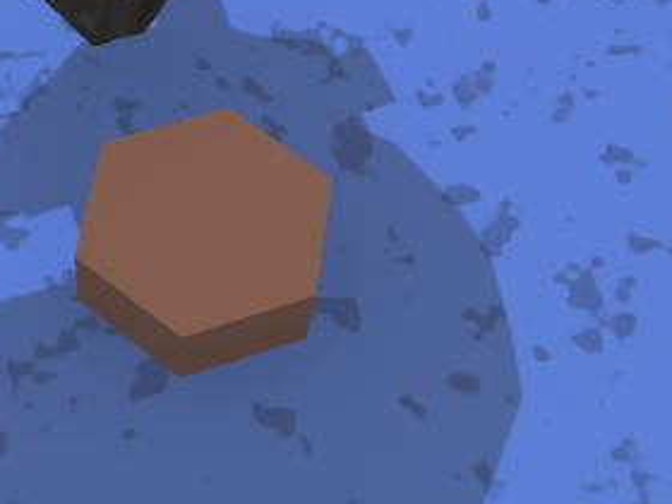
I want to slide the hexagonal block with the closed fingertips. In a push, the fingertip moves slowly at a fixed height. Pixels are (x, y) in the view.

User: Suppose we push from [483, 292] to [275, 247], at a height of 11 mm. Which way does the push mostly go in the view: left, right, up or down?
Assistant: left

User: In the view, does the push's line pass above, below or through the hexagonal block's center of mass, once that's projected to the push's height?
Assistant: Through it

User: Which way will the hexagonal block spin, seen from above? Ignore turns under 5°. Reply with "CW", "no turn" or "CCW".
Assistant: no turn
